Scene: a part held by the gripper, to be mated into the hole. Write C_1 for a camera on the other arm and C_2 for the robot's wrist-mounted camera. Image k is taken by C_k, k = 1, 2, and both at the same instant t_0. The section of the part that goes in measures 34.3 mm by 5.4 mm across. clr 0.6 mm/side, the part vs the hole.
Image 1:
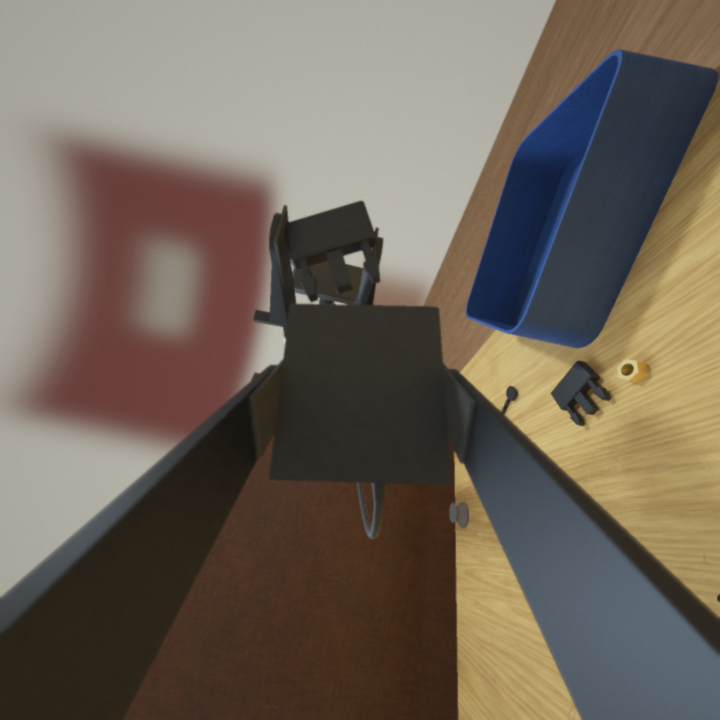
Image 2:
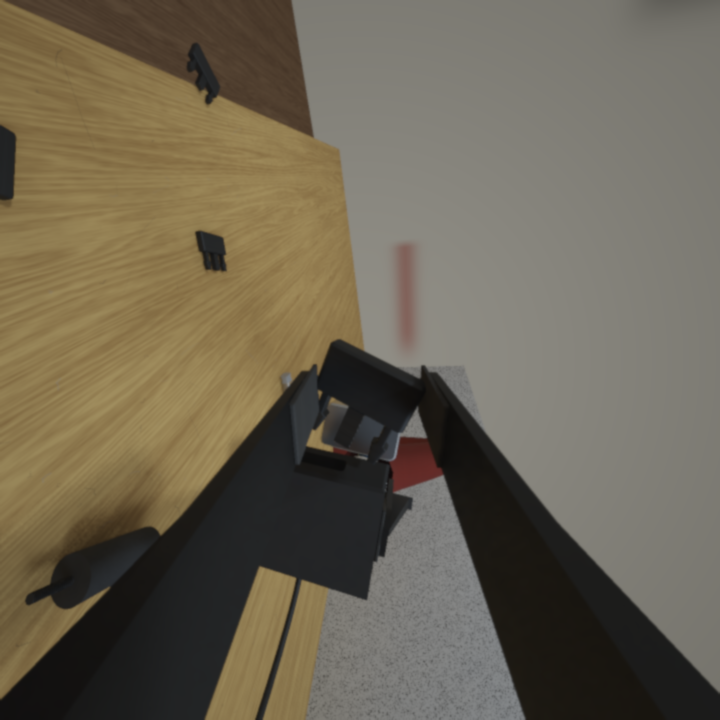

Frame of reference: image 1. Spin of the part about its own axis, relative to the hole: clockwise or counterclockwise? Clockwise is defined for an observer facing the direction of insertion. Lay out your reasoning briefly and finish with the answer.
Across its leading end, its midline runs from (308, 299) to (380, 278)
Matched to the hole, that would run from (308, 297) to (380, 281)
So it's rolled about 6° clockwise
Answer: Clockwise
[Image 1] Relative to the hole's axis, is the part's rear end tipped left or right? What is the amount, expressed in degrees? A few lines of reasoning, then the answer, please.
Leading end at (344, 289)
30 mm back along its center line: (328, 232)
If it were straight, that would be at (347, 231)
The difference has a component of 18.6 px left
At about 2.22 px/mm, that's 18.6 / 2.22 = 8.4 mm
Its rear end leans asin(8.4 / 30) = 16° that way, so its leading end points right
Answer: Left, 16°
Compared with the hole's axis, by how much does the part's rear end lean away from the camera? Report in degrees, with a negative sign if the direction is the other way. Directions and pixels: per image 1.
0
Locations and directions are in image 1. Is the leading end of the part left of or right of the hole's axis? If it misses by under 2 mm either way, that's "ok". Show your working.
Leading end at (344, 289), hole at (379, 313)
Gap along the axis ≈ 9.3 mm
Pushed straight in, it lands at (343, 309)
Its miss has a component of 36.4 px left
Scale that way ≈ 2.44 px/mm
Offset = 36.4 / 2.44 = 14.9 mm
Answer: Left
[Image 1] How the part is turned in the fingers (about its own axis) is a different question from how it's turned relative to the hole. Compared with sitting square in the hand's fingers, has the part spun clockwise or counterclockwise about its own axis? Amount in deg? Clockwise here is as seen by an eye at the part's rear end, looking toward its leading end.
Clockwise, 17°
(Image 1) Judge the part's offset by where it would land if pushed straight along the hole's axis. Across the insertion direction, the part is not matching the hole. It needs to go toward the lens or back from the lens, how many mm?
Back from the lens, 2.8 mm.
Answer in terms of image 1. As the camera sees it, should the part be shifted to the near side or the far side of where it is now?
the far side
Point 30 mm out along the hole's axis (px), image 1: (379, 253)
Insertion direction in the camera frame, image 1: [-0.03, 0.95, -0.30]
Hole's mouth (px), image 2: (305, 456)
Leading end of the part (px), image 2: (342, 441)
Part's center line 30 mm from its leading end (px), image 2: (370, 382)
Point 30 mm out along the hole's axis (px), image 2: (307, 393)
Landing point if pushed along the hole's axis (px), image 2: (341, 460)
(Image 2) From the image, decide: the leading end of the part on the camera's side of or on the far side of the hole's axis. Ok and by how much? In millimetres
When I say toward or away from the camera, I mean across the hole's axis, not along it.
Camera's side, 1.5 mm
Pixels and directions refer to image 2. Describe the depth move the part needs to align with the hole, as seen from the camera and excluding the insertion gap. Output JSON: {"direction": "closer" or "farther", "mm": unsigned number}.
{"direction": "farther", "mm": 1.5}
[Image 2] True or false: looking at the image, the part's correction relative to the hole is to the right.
False
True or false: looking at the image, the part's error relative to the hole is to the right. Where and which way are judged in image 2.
True
